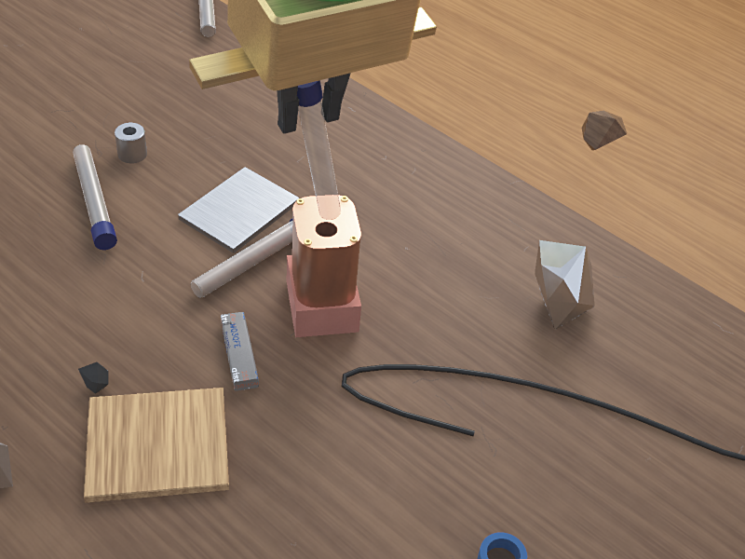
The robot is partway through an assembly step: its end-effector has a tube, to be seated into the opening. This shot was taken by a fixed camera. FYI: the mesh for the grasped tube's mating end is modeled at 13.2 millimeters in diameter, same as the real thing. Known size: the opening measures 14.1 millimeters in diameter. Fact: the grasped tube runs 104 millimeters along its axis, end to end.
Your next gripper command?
Tilt the tube's back end 10° right and 6° away from the camera, pivoting on its lower end. Move the tube 1.9 mm left and 5.8 mm away from the camera. Then push it straight in.
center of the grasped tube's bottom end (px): (330, 212)
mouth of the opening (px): (326, 229)
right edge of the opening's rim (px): (337, 230)
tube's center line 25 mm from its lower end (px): (324, 183)
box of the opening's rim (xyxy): [315, 221, 337, 237]
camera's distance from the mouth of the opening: 61.9 cm
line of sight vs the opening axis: 47°
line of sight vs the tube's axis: 43°
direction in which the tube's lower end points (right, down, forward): [0.10, 0.62, 0.78]

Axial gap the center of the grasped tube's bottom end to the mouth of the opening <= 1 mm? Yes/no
no
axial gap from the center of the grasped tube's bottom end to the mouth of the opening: 19.4 mm
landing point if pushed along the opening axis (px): (329, 236)
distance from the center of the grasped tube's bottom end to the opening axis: 6.1 mm
